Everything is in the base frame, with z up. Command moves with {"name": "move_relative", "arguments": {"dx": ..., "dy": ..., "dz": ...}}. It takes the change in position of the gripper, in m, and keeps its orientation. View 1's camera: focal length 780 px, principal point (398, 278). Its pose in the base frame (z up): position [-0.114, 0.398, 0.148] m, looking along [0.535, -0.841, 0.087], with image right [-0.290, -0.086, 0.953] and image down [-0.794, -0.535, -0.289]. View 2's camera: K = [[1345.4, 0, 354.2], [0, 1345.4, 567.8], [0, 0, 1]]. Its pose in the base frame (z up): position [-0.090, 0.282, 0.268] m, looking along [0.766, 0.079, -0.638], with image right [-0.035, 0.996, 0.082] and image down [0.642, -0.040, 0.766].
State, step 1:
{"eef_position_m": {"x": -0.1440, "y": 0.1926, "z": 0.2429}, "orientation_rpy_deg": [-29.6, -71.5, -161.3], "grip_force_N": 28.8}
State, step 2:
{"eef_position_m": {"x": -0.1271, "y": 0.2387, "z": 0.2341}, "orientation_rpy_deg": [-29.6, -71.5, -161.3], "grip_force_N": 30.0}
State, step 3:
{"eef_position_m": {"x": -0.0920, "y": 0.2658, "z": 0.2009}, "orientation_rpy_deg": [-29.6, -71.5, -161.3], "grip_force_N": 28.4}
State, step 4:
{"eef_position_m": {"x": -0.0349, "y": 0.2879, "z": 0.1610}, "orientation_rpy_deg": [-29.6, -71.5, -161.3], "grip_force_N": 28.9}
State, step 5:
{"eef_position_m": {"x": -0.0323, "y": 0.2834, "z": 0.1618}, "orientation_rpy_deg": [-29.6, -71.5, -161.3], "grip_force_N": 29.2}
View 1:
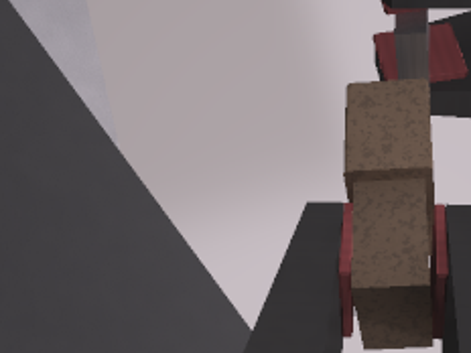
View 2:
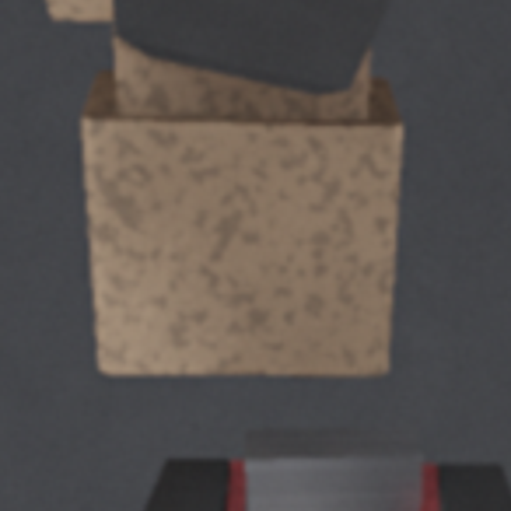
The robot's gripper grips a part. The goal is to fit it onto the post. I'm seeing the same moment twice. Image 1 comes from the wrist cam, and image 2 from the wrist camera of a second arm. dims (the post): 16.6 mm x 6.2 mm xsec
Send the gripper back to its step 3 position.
{"name": "move_relative", "arguments": {"dx": -0.0597, "dy": -0.0176, "dz": 0.0391}}
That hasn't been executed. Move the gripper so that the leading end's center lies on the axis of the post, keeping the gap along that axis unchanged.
{"name": "move_relative", "arguments": {"dx": -0.0014, "dy": 0.0080, "dz": 0.0046}}
